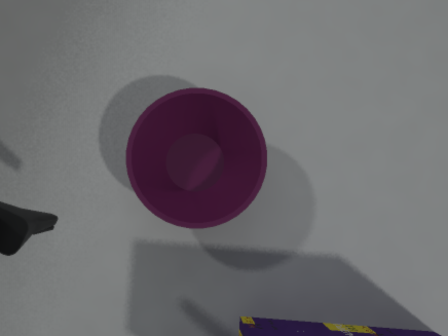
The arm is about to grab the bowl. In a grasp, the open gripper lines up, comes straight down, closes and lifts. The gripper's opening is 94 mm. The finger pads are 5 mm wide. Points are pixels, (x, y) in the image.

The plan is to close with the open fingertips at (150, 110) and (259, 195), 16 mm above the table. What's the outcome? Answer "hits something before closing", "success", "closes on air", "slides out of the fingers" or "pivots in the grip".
success
